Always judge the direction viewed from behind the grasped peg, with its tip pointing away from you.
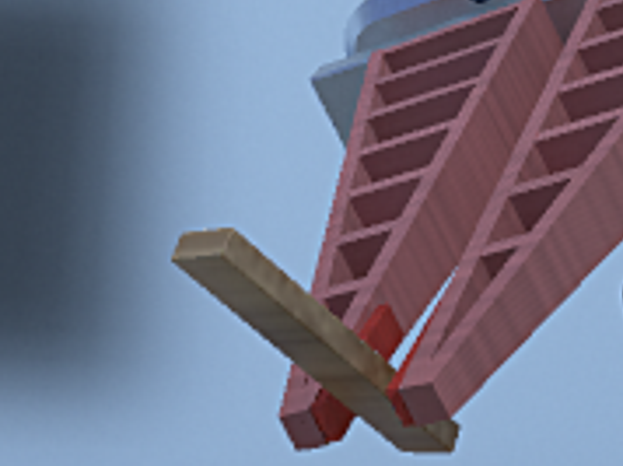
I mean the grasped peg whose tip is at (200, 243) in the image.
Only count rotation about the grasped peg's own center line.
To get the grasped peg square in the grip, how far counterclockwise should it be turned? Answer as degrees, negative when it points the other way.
-12
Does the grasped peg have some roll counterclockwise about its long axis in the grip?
Yes
